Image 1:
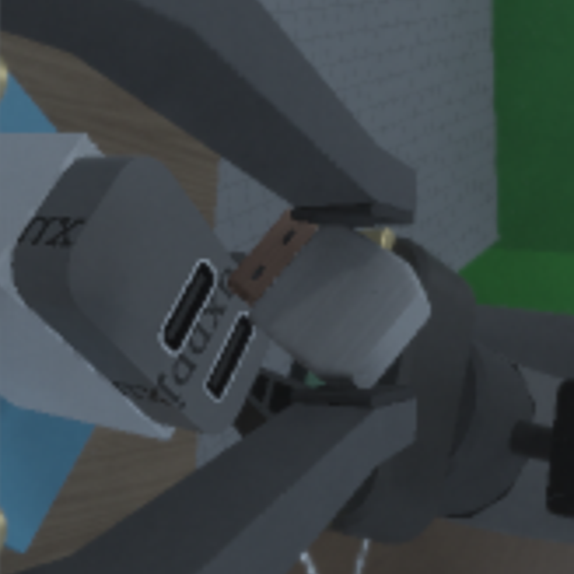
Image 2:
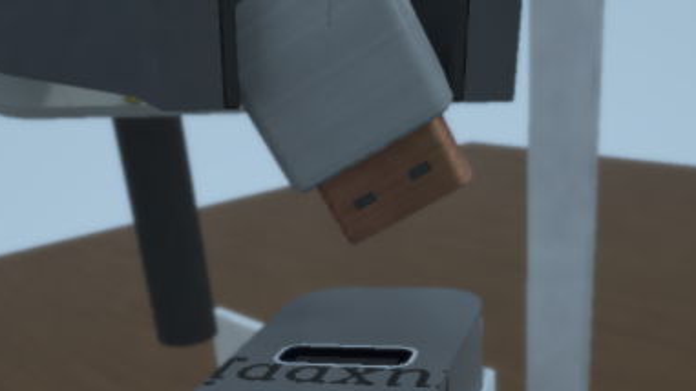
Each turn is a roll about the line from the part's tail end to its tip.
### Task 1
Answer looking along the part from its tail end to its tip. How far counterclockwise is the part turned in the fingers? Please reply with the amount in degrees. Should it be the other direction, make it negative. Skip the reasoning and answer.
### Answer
-28
